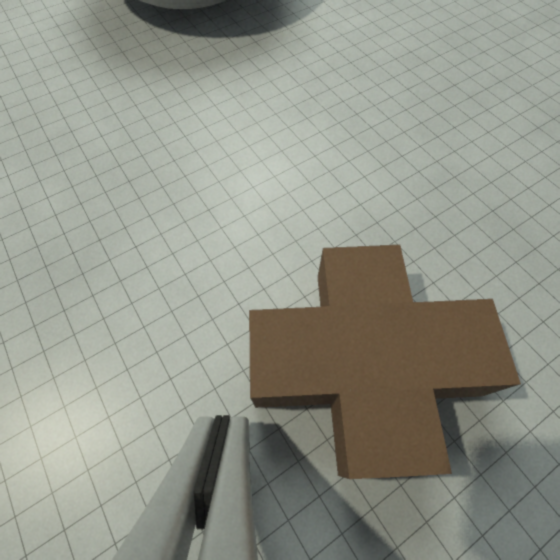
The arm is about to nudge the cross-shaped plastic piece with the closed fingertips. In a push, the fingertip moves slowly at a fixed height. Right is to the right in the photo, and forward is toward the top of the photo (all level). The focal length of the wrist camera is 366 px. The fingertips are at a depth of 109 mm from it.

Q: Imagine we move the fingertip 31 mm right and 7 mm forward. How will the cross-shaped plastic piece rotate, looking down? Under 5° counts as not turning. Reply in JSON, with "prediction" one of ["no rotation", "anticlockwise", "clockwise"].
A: {"prediction": "no rotation"}

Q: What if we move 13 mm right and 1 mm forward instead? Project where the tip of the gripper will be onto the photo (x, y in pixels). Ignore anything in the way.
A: [267, 427]

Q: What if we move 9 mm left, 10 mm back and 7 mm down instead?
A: [196, 465]

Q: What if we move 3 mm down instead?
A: [224, 431]

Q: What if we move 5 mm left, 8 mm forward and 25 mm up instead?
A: [193, 386]
